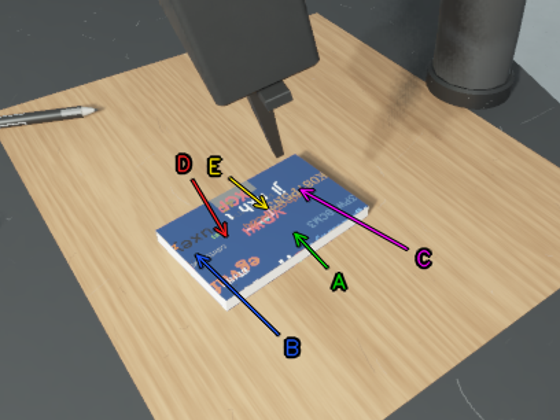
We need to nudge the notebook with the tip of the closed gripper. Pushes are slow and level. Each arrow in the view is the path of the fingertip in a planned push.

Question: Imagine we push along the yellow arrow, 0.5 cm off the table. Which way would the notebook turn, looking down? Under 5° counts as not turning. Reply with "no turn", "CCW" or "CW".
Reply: CW

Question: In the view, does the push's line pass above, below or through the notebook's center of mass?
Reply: Above it

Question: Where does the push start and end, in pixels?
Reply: From (230, 178) to (266, 207)
